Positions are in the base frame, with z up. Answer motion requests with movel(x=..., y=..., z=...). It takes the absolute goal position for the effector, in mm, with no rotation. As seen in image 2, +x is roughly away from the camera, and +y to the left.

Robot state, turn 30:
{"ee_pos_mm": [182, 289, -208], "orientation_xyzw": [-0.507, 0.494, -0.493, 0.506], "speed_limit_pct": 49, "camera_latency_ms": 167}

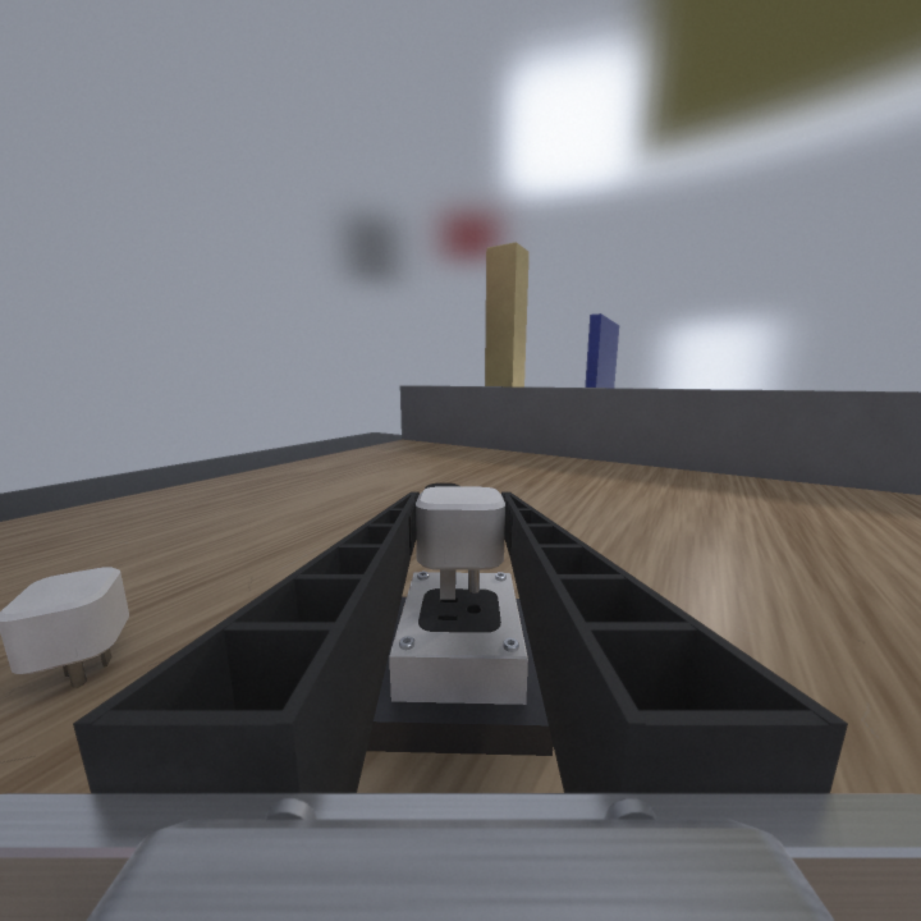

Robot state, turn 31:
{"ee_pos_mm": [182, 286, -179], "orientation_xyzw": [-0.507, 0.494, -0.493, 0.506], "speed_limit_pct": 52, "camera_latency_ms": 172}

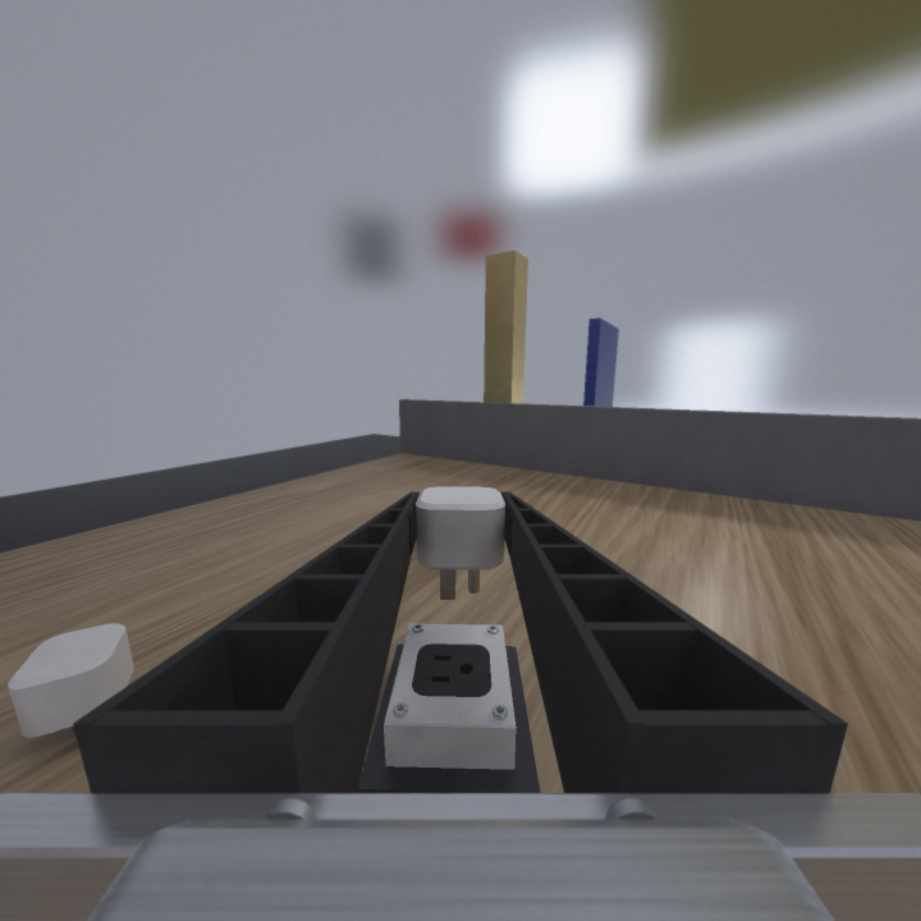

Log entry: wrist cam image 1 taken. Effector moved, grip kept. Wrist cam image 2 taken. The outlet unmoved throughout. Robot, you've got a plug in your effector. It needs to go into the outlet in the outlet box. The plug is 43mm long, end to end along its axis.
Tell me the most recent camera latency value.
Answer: 172 ms

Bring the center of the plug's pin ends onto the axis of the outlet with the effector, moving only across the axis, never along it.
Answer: movel(x=181, y=289, z=-179)

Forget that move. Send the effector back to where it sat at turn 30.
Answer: movel(x=182, y=289, z=-208)
